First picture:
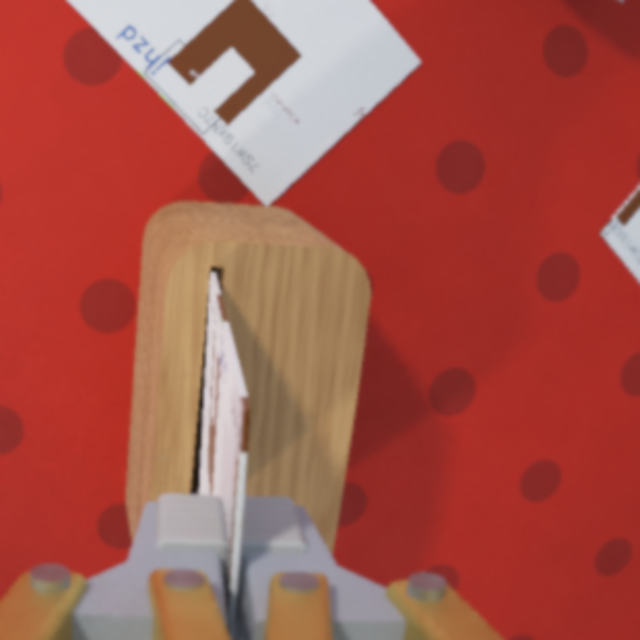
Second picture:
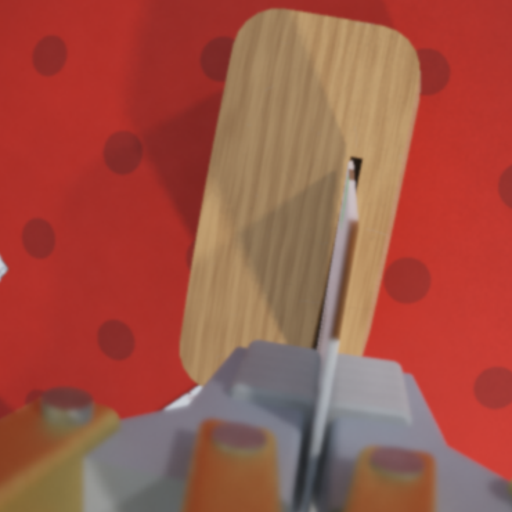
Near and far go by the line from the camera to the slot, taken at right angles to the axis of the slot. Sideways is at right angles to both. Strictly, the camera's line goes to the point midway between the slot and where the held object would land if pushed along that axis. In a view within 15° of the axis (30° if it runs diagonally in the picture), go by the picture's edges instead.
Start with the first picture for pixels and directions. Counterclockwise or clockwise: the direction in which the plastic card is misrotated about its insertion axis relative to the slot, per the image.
counterclockwise
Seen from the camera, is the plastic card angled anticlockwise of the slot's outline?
Yes
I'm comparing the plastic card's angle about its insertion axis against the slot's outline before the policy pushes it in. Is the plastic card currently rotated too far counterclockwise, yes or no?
Yes.
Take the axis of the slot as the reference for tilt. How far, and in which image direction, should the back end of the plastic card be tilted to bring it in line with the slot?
5° to the right
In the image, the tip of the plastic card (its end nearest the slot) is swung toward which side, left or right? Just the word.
right
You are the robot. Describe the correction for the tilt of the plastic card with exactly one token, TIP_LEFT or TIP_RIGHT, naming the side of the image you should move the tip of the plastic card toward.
TIP_LEFT
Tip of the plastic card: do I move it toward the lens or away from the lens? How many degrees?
Toward the lens, 5°
